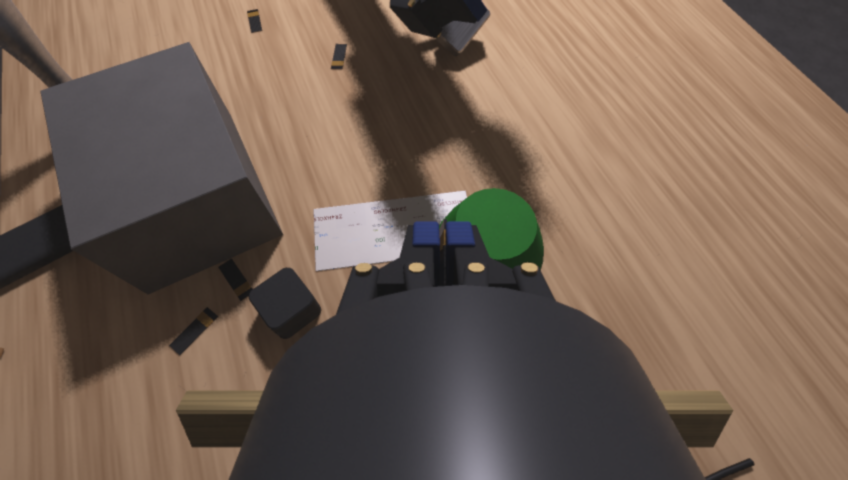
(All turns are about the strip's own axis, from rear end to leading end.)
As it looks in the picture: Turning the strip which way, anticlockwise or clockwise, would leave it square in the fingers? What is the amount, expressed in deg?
anticlockwise, 9 deg
